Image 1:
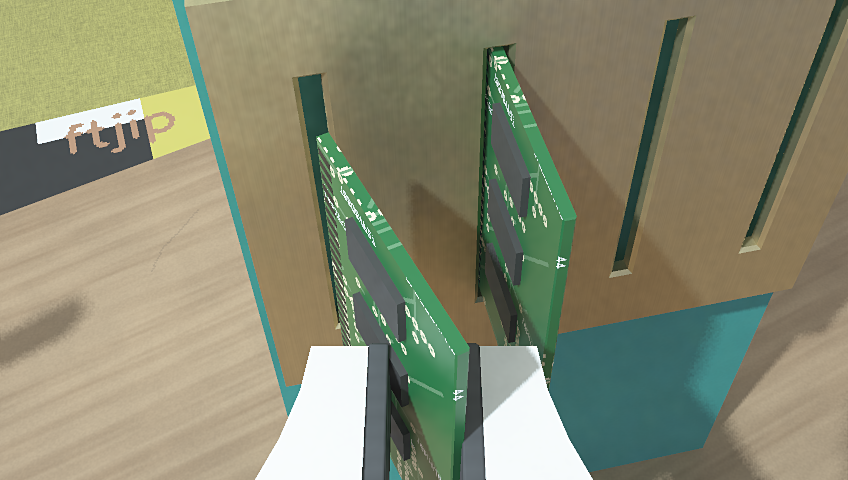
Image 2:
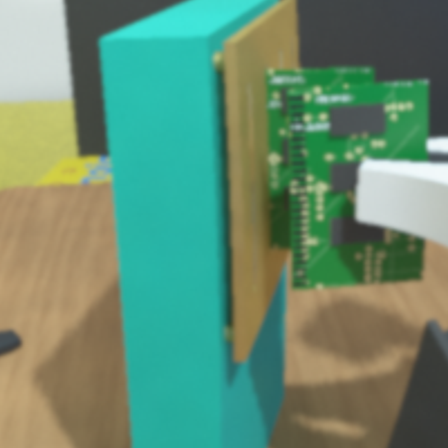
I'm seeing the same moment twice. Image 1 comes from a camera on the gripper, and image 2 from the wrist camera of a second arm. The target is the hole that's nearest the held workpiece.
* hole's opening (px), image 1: x=331, y=220
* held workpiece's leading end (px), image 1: x=338, y=271
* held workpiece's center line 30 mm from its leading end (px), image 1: x=437, y=443
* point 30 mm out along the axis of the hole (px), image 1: x=366, y=395
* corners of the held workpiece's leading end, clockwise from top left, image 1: x=316, y=139, x=328, y=135, x=355, y=368, x=345, y=372
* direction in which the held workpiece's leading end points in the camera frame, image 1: [-0.45, -0.67, 0.59]
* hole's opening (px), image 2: x=253, y=191
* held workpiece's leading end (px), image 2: x=290, y=193
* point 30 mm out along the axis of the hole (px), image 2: x=373, y=194
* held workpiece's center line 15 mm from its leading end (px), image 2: x=350, y=189
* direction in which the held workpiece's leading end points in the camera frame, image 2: [-0.98, 0.06, 0.18]
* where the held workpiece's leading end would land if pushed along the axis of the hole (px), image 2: x=252, y=192
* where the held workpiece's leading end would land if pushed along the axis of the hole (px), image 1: x=328, y=222

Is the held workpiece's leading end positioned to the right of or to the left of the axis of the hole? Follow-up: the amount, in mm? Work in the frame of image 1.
0 mm

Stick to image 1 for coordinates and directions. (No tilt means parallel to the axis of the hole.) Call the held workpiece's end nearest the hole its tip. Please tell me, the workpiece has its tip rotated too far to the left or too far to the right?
Too far to the left.

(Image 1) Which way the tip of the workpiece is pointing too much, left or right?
It points too much to the left.

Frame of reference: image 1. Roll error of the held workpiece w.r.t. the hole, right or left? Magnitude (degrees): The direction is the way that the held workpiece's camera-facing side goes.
right, 1 deg

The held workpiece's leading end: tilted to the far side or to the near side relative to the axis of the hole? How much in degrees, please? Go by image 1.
0 deg
